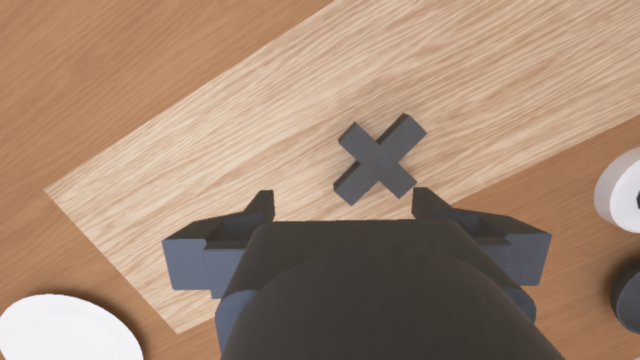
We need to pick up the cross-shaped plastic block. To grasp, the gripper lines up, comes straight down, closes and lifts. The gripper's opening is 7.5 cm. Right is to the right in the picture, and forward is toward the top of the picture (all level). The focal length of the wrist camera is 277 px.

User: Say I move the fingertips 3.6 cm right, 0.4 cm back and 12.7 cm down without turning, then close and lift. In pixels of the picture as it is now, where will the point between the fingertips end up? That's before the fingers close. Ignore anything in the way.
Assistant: (370, 155)

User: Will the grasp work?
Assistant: Yes.
